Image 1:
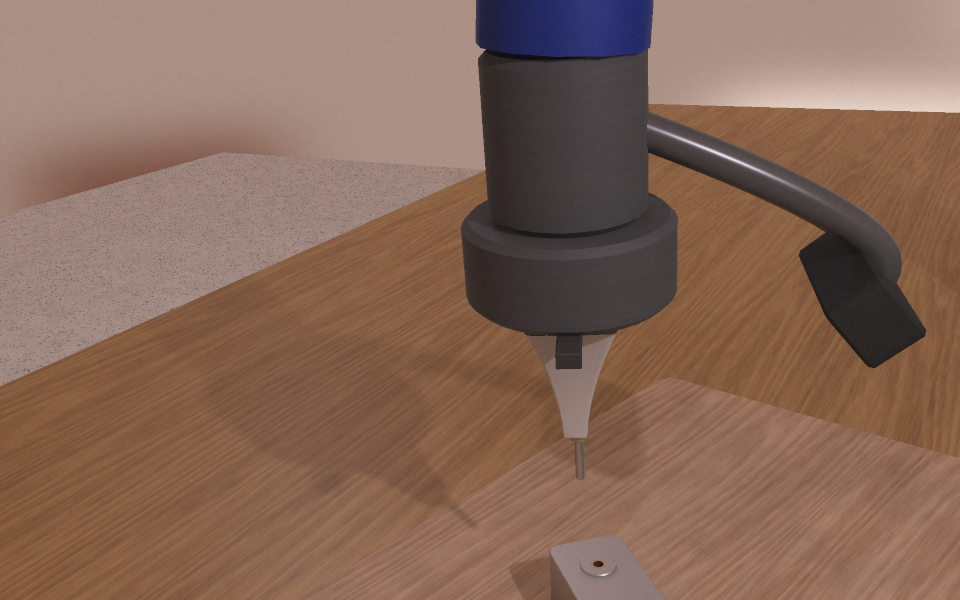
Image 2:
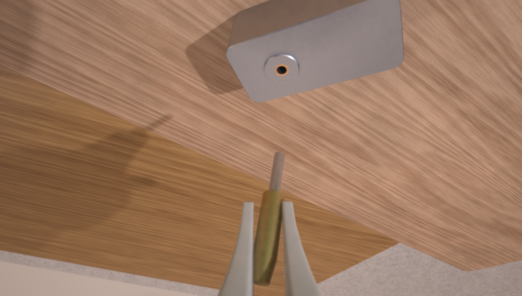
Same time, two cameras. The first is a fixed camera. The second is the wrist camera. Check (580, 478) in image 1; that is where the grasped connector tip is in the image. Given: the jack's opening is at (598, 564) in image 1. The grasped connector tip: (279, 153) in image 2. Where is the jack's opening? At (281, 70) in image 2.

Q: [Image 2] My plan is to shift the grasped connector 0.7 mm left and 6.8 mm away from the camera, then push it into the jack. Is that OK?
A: No. That move goes the wrong way. Swing the grasped connector's back end 5 deg right, pivoting on its leading end. Shift the grasped connector 0.7 mm left and 6.8 mm toward the camera. Then push it straight in.
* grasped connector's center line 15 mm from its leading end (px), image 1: (579, 445)
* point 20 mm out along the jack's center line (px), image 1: (597, 523)
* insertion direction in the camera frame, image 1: [0.05, 0.94, 0.34]
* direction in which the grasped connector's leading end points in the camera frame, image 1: [0.07, 0.96, 0.25]
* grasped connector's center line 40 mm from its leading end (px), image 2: (264, 260)
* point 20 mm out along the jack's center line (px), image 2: (280, 100)
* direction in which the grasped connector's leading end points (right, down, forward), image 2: [0.16, -0.78, 0.61]
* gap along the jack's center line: 41.9 mm
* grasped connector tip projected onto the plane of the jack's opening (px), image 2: (282, 82)
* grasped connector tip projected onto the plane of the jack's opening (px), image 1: (582, 564)
